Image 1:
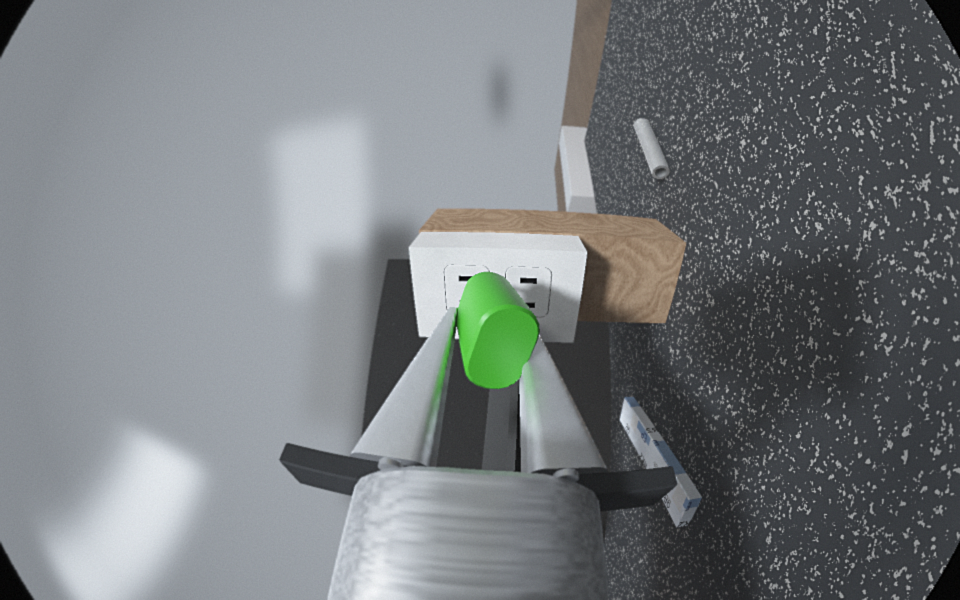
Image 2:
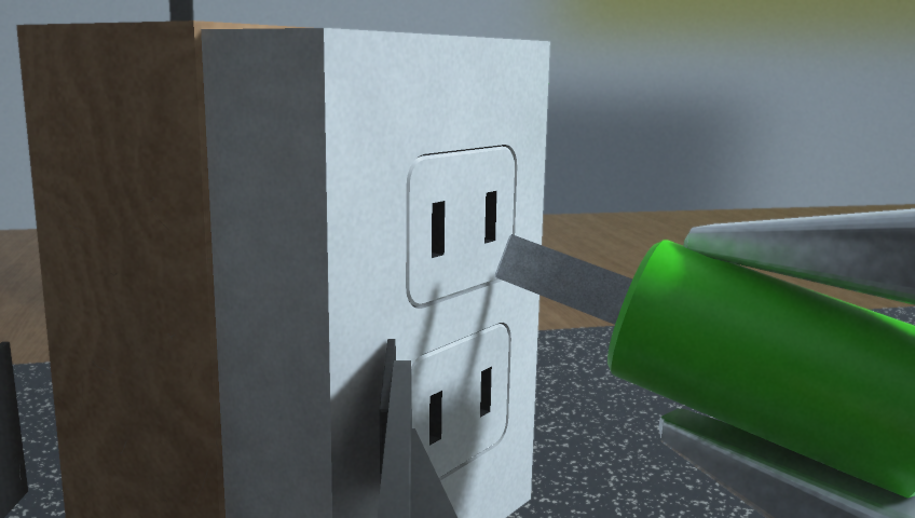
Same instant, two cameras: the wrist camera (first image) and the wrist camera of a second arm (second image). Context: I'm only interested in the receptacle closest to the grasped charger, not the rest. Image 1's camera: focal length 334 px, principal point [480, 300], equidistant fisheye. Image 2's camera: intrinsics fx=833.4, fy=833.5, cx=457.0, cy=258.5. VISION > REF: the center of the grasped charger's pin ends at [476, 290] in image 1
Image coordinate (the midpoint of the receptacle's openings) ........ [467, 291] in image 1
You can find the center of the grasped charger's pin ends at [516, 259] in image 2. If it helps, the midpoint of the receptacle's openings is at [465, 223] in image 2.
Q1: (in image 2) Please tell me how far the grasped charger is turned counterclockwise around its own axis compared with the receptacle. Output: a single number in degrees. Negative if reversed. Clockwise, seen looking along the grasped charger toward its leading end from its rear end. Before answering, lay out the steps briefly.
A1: Across its leading end, its midline runs from [509, 280] to [524, 239]
Matched to the receptacle, that would run from [511, 279] to [522, 239]
So it's rolled about 19° clockwise
So: -19
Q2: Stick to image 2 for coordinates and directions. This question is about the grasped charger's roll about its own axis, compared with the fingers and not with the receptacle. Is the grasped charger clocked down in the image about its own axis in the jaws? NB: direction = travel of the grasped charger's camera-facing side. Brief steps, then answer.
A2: Across its leading end, its midline runs from [509, 280] to [524, 239]
Square in the fingers, that would run from [511, 280] to [522, 239]
So it's rolled about 16° up in the image
So: no
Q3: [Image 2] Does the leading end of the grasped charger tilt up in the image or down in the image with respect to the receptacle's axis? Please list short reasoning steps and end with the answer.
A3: Leading end at [516, 259]
50 mm back along its center line: [882, 399]
If it were straight, that would be at [901, 329]
The difference has a component of 77.8 px down in the image
At about 8.65 px/mm, that's 77.8 / 8.65 = 9.0 mm
Its rear end leans asin(9.0 / 50) = 10° that way, so its leading end points up in the image
So: up
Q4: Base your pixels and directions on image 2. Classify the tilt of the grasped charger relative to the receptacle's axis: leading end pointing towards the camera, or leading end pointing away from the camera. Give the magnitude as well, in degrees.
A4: towards, 13°
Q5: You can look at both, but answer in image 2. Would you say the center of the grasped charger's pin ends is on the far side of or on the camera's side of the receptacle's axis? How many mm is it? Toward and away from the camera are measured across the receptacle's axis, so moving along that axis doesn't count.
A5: far side, 5.0 mm
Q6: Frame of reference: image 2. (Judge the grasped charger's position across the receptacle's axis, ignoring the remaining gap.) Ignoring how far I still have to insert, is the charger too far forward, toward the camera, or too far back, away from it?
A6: It's too far back.
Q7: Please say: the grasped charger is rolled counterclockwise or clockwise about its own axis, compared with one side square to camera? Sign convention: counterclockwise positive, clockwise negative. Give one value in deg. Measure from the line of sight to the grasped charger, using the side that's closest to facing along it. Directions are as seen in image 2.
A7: 1
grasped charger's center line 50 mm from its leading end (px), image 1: [498, 341]
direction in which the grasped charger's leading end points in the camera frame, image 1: [-0.14, -0.33, 0.93]
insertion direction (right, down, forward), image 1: [0.09, -0.49, 0.87]
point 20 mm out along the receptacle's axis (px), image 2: [589, 242]
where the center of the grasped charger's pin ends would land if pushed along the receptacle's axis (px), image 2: [480, 253]
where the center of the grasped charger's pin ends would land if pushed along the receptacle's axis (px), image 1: [478, 283]
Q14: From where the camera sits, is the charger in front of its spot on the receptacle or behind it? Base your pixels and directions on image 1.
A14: in front
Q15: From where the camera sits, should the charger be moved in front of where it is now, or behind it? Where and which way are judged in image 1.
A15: behind
